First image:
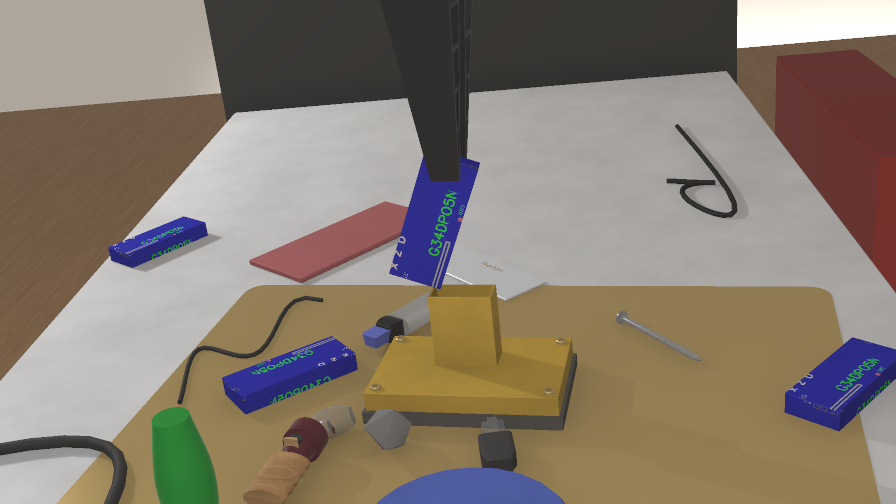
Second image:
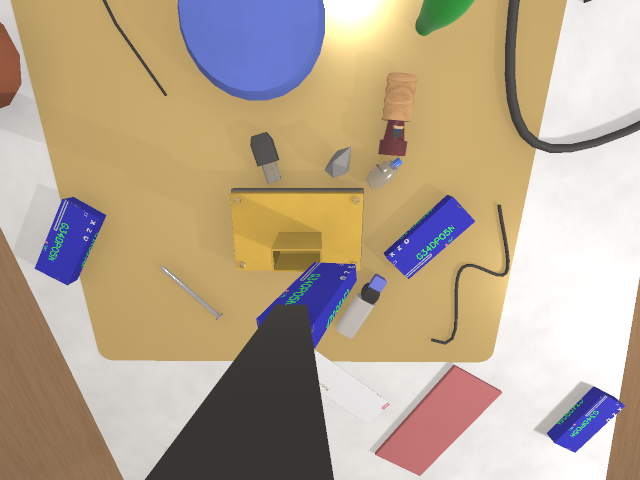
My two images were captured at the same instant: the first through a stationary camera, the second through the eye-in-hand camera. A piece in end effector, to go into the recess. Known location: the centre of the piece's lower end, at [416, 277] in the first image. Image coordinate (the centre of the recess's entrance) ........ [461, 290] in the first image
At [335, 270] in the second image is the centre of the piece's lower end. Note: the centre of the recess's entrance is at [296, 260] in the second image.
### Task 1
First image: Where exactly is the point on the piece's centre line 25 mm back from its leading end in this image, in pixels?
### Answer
[427, 238]
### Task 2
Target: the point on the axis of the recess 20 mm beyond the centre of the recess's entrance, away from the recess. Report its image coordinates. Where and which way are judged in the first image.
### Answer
[458, 257]
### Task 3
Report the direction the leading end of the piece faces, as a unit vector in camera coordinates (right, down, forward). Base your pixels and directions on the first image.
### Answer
[-0.27, 0.87, 0.42]
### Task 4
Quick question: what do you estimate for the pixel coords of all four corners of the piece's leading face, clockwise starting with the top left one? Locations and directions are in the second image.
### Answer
[314, 261], [355, 263], [357, 280], [316, 277]
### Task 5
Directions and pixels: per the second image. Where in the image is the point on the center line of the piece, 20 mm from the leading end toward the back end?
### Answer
[325, 283]
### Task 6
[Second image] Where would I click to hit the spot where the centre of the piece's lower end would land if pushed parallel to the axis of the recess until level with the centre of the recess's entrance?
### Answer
[334, 267]
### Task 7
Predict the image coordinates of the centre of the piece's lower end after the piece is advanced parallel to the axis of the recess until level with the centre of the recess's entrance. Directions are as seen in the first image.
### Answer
[417, 286]
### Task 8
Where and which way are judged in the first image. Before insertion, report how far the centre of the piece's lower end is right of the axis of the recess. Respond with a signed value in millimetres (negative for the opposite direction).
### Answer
-25
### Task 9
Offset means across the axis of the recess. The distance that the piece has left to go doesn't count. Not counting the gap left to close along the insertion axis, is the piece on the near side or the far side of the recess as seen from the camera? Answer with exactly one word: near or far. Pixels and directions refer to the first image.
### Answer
far
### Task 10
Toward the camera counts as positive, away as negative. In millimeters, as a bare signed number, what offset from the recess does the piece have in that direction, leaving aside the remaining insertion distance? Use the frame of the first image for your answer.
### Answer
-13
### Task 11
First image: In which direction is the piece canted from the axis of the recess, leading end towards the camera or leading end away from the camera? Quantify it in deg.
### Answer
4° away
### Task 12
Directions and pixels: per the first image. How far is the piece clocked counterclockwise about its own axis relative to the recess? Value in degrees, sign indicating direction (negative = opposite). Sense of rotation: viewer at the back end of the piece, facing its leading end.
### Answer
6
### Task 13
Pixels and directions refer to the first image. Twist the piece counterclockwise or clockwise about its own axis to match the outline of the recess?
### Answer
clockwise
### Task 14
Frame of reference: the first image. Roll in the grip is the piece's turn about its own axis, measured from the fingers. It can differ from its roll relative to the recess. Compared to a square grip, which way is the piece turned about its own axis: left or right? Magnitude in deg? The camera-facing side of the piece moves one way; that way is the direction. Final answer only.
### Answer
6° right
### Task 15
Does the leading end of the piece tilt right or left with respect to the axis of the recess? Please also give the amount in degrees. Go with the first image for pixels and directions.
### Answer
22° left
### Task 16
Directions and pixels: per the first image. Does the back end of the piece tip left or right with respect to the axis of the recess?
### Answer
right
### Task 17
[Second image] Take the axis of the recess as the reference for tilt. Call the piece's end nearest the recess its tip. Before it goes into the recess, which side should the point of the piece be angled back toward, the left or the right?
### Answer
It should be angled back toward the left.
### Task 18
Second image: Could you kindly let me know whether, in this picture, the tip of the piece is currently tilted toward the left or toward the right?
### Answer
The tip is tilted toward the right.
